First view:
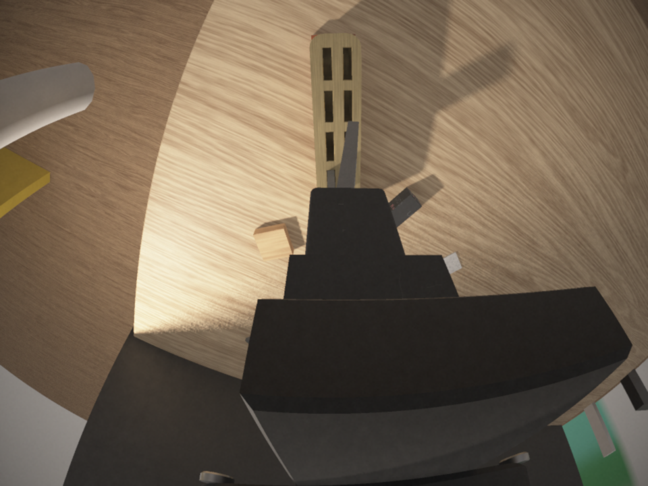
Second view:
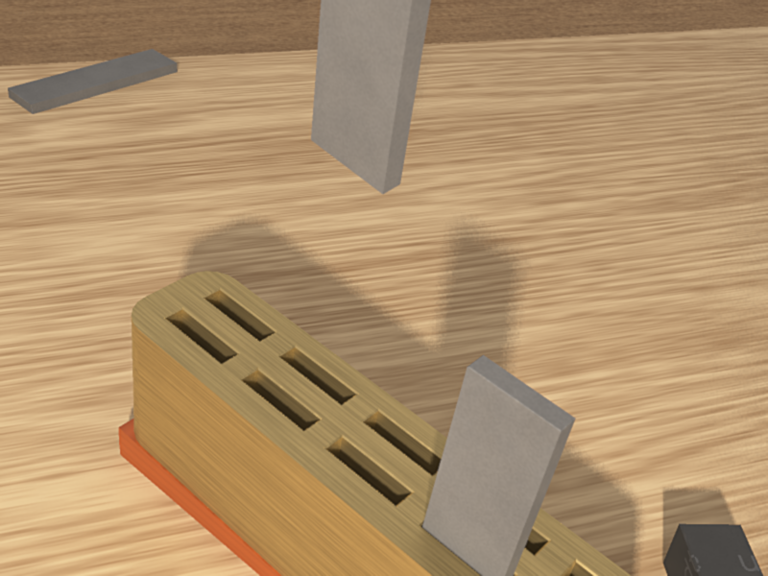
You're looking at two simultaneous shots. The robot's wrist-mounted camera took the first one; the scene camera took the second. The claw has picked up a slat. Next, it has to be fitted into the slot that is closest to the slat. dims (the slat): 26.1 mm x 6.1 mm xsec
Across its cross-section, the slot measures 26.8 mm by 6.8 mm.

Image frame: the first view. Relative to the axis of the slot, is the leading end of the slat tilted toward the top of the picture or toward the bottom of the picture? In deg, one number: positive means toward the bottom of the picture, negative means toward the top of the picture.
-4

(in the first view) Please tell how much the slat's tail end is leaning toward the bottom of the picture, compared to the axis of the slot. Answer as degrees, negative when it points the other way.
4

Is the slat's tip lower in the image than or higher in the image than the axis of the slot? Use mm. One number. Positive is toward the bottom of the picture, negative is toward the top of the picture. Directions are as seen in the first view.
4.5

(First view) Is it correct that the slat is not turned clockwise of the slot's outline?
No

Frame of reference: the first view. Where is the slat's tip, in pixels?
(352, 142)

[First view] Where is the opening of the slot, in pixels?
(348, 106)

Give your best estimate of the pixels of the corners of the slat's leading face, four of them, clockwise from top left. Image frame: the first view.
(348, 120), (359, 121), (356, 162), (346, 161)

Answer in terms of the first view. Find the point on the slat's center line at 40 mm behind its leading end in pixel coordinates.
(348, 174)

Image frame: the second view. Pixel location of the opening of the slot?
(317, 374)

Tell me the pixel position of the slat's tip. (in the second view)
(354, 162)

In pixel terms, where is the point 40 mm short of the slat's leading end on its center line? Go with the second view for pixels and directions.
(371, 22)

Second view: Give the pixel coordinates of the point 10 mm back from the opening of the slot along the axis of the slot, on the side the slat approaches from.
(321, 350)

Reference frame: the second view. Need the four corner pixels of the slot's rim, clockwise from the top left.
(279, 355), (295, 346), (356, 393), (341, 404)

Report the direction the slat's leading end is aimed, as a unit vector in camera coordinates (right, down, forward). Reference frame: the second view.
[-0.11, 0.67, 0.73]

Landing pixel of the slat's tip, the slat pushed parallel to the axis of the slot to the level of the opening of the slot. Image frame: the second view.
(321, 386)

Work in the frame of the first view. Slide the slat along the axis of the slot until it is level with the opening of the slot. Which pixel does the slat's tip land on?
(344, 111)
